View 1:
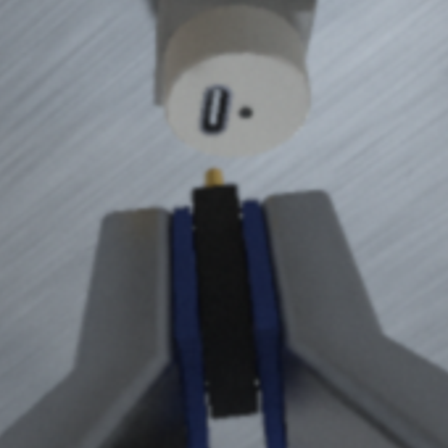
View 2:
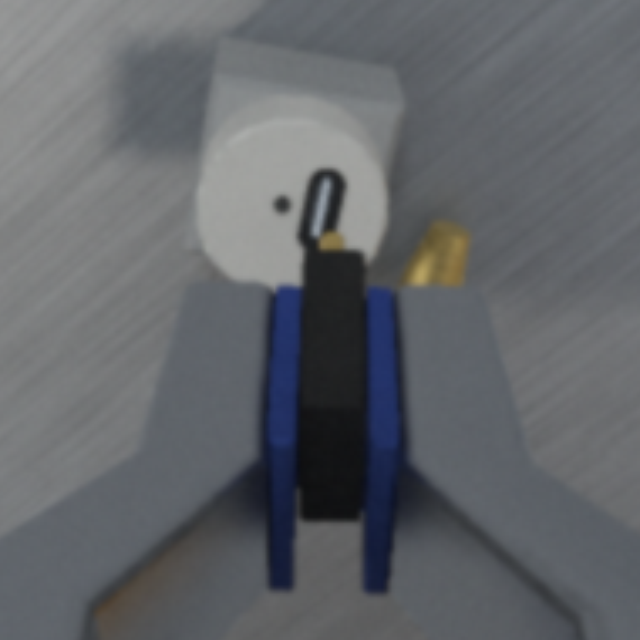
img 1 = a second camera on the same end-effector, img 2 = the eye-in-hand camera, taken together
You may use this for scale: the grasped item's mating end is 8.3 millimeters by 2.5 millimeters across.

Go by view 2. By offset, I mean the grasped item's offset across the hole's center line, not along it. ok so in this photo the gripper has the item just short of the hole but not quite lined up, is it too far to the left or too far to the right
too far to the right
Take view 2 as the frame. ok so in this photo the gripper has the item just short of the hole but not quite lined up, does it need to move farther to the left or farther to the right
farther to the left
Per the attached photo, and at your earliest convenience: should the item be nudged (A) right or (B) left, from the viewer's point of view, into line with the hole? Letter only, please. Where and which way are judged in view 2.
B
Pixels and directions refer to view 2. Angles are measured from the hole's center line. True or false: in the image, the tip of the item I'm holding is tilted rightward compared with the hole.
True
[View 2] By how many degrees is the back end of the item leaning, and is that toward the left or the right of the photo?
2.9°, toward the left.
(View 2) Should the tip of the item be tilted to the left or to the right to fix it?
The tip should be tilted to the left.
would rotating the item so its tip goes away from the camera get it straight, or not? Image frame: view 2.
yes
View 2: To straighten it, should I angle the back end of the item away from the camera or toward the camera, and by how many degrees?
Toward the camera, 11.5 degrees
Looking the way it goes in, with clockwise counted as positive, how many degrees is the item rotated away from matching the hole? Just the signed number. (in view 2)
-10.4
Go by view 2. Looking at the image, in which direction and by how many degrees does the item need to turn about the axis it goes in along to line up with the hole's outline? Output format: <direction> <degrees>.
clockwise 10.4
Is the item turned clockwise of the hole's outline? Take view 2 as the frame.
No.
